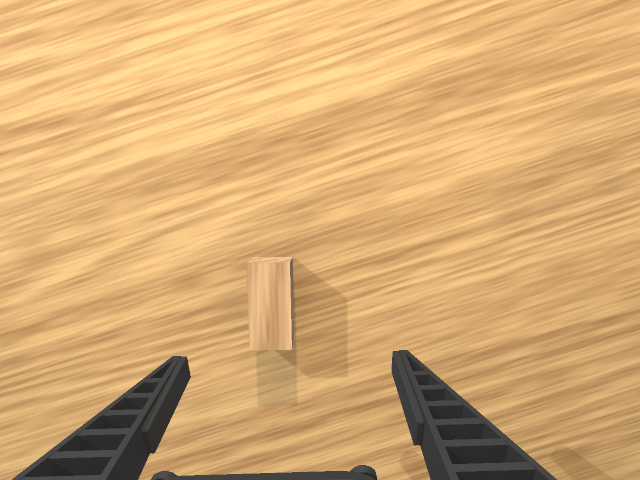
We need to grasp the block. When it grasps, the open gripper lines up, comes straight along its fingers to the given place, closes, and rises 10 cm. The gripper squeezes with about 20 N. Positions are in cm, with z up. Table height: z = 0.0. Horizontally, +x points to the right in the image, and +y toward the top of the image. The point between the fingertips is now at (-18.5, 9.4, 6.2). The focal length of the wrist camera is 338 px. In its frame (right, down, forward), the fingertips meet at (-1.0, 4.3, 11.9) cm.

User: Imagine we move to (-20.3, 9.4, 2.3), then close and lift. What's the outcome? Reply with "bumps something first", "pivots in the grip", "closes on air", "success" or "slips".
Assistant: closes on air

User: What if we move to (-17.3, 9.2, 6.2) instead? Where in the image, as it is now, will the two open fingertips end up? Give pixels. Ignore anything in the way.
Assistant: (224, 371) and (425, 365)

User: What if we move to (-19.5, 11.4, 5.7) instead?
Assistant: (166, 307) and (363, 302)
